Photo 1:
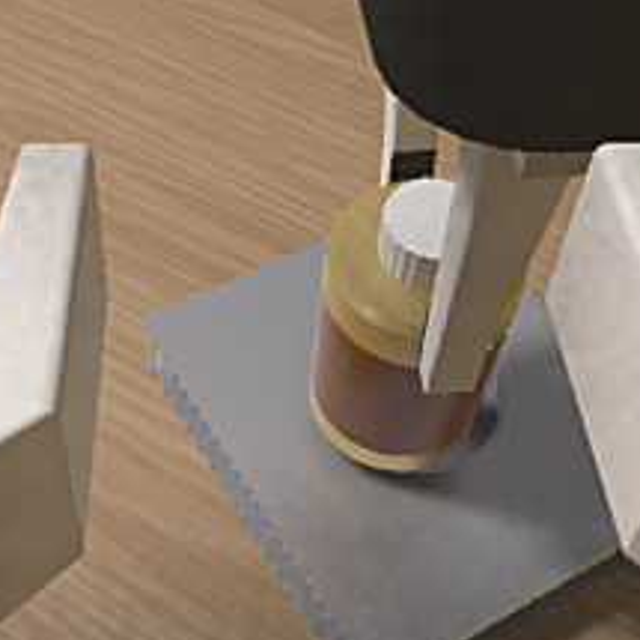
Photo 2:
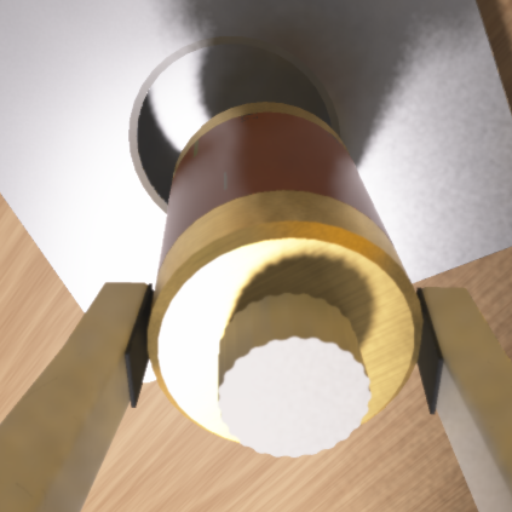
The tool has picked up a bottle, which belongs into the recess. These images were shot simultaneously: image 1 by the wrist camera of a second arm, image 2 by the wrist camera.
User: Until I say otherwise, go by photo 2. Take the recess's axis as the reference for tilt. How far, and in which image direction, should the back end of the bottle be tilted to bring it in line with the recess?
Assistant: 5° to the left
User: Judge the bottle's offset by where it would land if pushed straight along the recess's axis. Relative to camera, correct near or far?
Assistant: Near
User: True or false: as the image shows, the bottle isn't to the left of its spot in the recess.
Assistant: True
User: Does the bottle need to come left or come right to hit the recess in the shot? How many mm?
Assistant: Left, 9.2 mm
